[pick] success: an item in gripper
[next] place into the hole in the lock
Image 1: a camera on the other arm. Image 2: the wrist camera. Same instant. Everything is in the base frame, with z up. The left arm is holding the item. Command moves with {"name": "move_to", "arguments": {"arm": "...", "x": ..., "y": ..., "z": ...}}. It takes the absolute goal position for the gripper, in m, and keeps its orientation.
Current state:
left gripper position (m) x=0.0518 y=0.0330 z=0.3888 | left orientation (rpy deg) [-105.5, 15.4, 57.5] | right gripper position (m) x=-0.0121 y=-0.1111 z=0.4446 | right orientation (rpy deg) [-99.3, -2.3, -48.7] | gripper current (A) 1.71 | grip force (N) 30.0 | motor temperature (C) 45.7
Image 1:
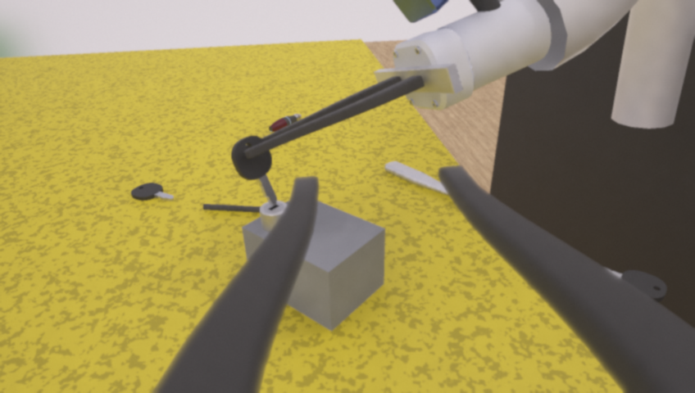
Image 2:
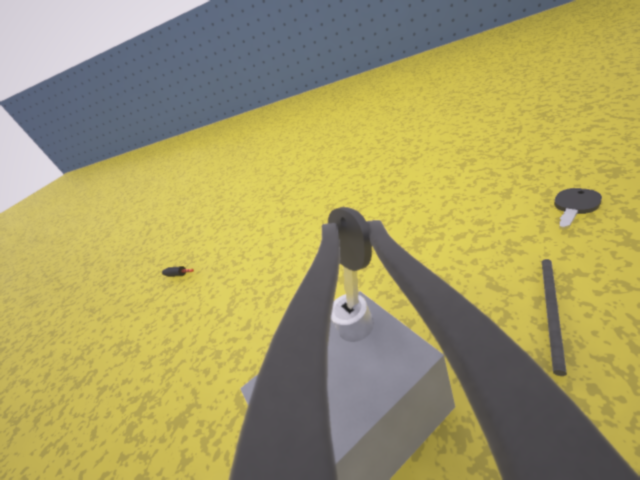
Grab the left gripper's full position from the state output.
x=0.0518 y=0.0330 z=0.3888
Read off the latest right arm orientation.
[-99.3, -2.3, -48.7]
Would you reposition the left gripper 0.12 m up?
{"name": "move_to", "arguments": {"arm": "left", "x": 0.0518, "y": 0.0330, "z": 0.5088}}
